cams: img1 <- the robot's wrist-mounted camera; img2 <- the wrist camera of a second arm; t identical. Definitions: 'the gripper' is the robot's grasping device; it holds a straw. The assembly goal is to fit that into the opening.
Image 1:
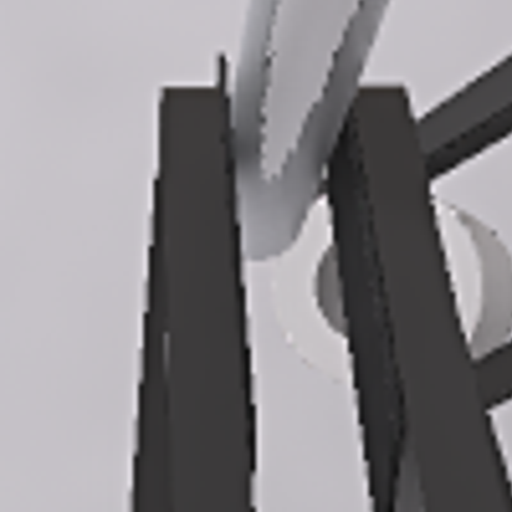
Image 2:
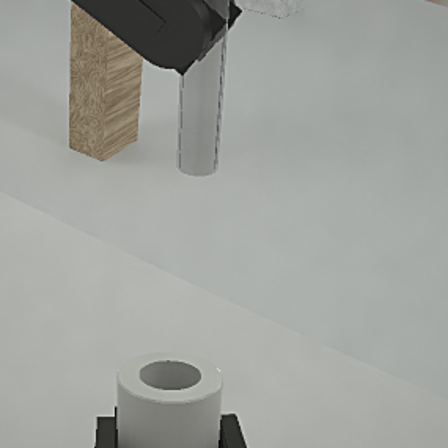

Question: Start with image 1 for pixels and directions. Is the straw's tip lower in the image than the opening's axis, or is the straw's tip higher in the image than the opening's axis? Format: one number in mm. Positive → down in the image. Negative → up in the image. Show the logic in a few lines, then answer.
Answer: Tip at (256, 216), opening at (376, 284)
Gap along the axis ≈ 49.8 mm
Pushed straight in, it lands at (363, 251)
Its miss has a component of 33.3 px up in the image
Scale that way ≈ 8.31 px/mm
Offset = 33.3 / 8.31 = 4.0 mm
Final answer: -4.0
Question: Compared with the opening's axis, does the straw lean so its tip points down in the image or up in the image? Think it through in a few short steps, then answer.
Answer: Tip at (256, 216)
50 mm back along its center line: (300, 59)
If it were straight, that would be at (79, 153)
The difference has a component of 95.9 px up in the image
At about 13.83 px/mm, that's 95.9 / 13.83 = 6.9 mm
Its rear end leans asin(6.9 / 50) = 8° that way, so its tip points down in the image
Final answer: Down
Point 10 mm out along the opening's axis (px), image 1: (359, 280)
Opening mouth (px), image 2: (170, 374)
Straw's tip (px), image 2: (197, 166)
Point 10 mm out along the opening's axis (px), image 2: (171, 336)
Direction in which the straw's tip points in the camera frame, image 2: [-0.04, 0.84, 0.55]
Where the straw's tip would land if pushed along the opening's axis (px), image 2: (188, 375)
